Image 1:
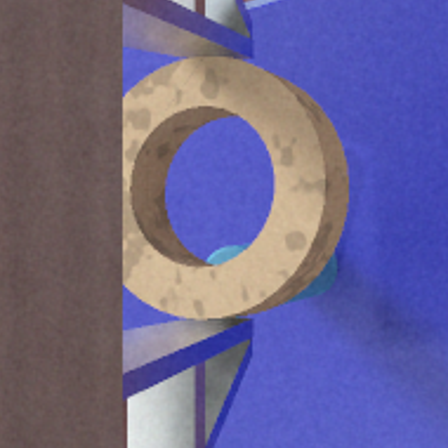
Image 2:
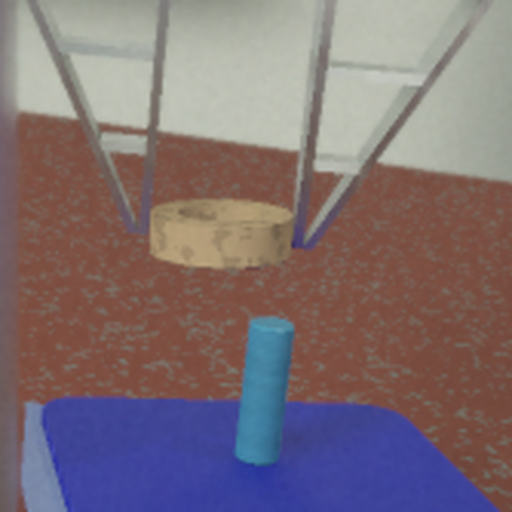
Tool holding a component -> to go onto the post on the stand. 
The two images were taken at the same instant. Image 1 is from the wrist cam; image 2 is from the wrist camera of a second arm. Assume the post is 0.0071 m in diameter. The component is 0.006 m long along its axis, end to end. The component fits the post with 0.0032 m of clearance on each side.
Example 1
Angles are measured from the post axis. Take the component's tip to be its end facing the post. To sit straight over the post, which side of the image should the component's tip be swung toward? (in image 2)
Left

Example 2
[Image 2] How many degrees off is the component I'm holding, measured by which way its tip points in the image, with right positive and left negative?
4°

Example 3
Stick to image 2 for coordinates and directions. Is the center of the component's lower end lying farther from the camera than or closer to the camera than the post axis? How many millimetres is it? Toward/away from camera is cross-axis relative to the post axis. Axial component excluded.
farther, 3.7 mm

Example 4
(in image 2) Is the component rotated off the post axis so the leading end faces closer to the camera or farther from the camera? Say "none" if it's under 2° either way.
none

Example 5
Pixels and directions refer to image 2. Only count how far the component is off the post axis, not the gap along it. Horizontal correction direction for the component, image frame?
right

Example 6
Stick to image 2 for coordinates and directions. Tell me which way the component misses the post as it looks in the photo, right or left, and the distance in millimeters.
Left, 9.3 millimeters
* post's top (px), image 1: [230, 281]
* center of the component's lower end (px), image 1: [231, 191]
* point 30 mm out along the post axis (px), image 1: [57, 315]
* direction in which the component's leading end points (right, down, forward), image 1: [0.43, 0.07, 0.90]
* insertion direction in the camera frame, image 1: [0.44, 0.00, 0.90]
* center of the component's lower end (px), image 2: [220, 252]
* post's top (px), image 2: [272, 322]
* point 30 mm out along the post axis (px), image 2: [295, 130]
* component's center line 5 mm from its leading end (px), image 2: [221, 221]
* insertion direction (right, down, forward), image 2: [-0.09, 0.96, 0.25]
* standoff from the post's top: 9.2 mm
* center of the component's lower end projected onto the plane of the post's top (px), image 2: [214, 309]
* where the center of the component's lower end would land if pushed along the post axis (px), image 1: [271, 191]
